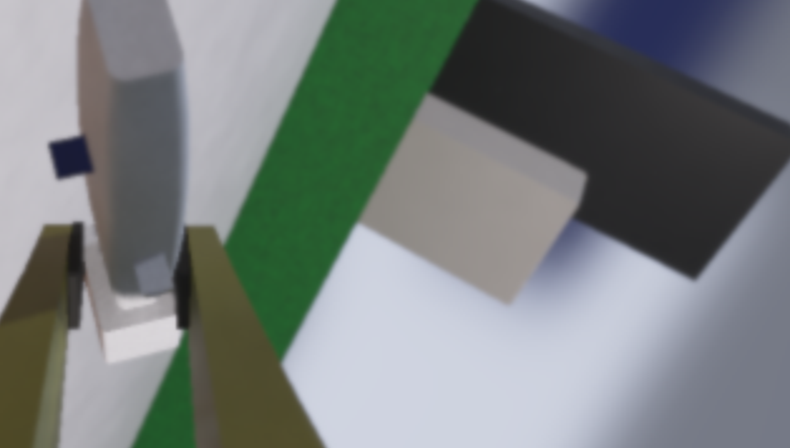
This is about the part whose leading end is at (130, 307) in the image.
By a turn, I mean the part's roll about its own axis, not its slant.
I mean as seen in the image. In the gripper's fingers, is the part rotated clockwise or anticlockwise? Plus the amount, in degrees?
14° anticlockwise
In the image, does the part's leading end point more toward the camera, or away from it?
away
